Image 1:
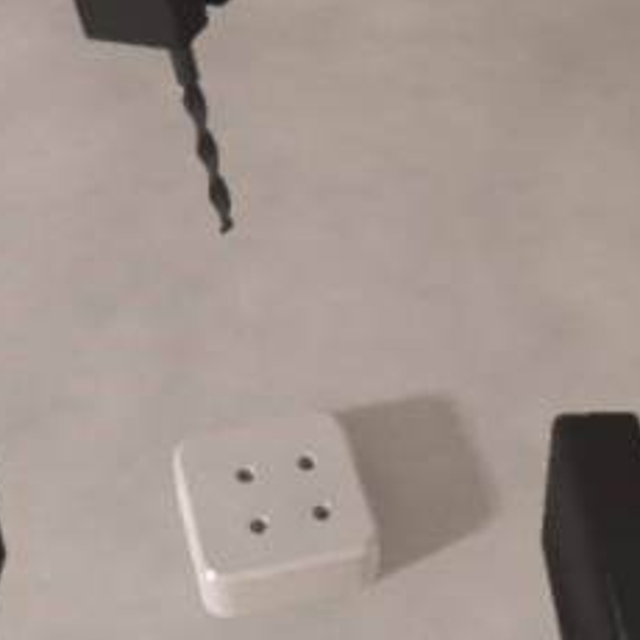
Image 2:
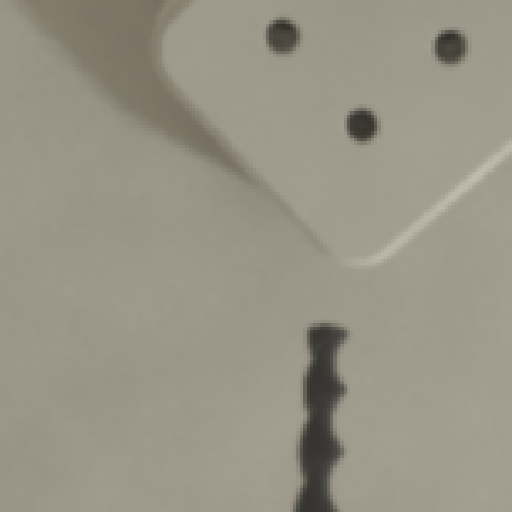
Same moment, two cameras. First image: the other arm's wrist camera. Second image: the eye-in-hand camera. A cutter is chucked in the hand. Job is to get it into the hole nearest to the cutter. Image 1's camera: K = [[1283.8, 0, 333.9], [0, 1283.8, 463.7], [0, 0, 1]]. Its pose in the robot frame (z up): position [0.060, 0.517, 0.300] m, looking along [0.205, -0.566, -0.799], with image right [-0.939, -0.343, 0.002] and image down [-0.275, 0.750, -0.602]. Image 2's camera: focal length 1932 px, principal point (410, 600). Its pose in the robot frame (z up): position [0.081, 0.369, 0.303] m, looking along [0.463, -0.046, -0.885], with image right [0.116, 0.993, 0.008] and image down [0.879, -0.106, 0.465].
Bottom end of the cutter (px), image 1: (227, 227)
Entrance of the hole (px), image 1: (245, 474)
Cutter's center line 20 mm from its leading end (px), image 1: (203, 137)
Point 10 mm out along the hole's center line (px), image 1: (242, 448)
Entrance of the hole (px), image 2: (361, 125)
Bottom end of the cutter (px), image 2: (328, 332)
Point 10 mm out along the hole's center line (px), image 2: (359, 146)
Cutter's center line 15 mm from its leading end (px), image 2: (323, 419)
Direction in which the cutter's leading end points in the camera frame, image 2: [-0.01, -0.61, 0.80]
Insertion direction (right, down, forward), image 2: [-0.01, -0.47, 0.89]
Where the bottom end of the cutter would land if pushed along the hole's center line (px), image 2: (345, 129)
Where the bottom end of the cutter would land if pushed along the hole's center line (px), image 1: (247, 467)
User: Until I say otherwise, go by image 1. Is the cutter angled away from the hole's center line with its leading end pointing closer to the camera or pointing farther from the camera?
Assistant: Closer
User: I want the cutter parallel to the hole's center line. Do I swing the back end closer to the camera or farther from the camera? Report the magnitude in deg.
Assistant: 5 degrees closer
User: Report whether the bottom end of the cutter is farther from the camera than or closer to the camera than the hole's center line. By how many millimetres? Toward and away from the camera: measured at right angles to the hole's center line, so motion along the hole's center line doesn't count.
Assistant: 1.9 mm farther
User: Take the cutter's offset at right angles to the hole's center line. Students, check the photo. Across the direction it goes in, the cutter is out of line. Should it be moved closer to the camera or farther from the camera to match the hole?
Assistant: Closer
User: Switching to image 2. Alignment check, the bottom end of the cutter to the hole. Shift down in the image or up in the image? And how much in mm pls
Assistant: 0.4 mm up
